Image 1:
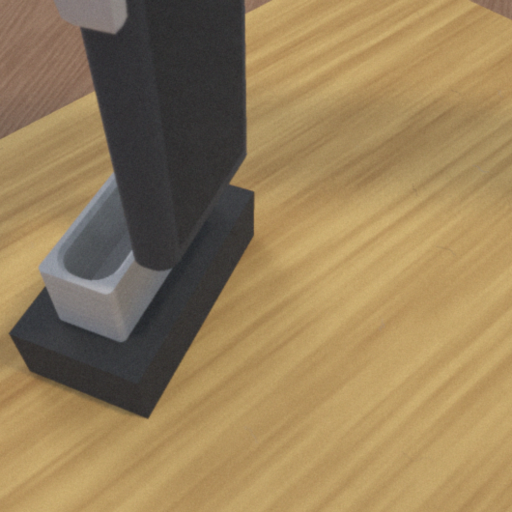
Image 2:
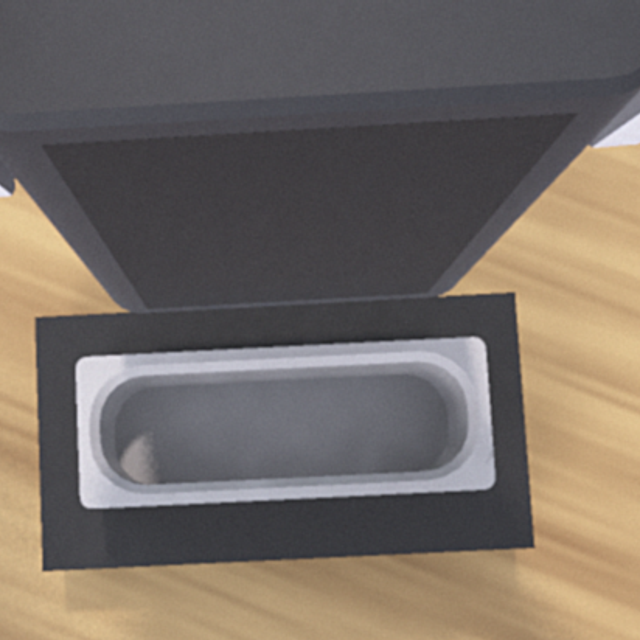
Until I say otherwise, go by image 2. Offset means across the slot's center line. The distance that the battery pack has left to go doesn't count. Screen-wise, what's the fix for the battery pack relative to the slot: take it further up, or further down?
Take it further down on the screen.
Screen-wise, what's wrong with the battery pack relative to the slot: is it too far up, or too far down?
It's too far up on the screen.
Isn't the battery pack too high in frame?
Yes
